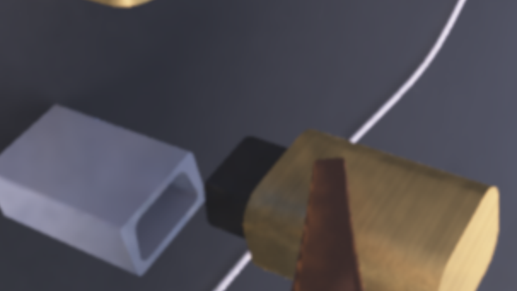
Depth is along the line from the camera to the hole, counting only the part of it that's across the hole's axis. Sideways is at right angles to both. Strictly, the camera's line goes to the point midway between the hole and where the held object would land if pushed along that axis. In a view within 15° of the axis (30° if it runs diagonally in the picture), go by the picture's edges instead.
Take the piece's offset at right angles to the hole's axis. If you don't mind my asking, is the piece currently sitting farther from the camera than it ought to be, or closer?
closer

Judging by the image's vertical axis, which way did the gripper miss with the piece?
Up

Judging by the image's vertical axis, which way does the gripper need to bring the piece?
Down
